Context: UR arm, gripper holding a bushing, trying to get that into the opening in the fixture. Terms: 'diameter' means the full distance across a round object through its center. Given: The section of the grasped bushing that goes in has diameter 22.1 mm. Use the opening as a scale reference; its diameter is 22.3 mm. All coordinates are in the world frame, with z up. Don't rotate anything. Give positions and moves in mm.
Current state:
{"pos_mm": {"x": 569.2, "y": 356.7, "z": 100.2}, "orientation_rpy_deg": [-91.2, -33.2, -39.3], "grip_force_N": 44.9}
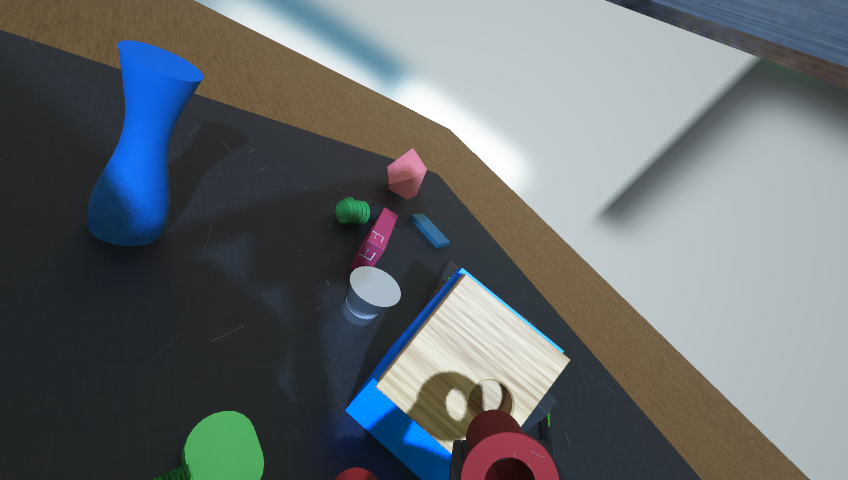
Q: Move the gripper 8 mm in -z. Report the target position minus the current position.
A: {"x": 0.0, "y": 0.0, "z": -8.0}
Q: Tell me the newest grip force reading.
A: 44.9 N
